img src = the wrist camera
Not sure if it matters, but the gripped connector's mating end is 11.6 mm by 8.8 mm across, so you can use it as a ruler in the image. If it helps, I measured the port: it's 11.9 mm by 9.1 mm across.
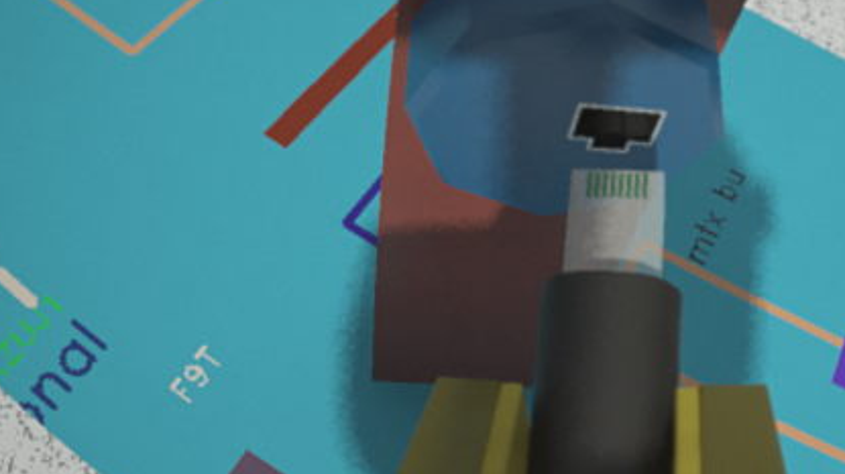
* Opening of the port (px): x=616, y=125
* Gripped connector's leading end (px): x=619, y=180
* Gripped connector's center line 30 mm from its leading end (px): x=605, y=410
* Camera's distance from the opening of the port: 13.0 cm
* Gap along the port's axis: 14.5 mm
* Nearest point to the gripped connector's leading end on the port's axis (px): x=627, y=208
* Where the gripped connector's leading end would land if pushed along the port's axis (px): x=609, y=96
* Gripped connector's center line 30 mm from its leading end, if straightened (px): x=649, y=397

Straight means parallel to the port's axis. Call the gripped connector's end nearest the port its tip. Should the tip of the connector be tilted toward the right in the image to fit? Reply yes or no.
no

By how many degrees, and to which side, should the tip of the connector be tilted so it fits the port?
10° to the left

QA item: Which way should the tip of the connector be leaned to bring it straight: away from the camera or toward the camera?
The tip should be leaned 8° away from the camera.

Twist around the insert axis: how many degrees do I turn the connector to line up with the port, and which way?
18°, clockwise

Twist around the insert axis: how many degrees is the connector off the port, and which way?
18°, counterclockwise

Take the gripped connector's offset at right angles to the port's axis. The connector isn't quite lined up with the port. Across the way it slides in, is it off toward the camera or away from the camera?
toward

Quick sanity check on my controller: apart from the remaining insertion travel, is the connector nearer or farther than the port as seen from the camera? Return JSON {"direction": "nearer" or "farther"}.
{"direction": "nearer"}
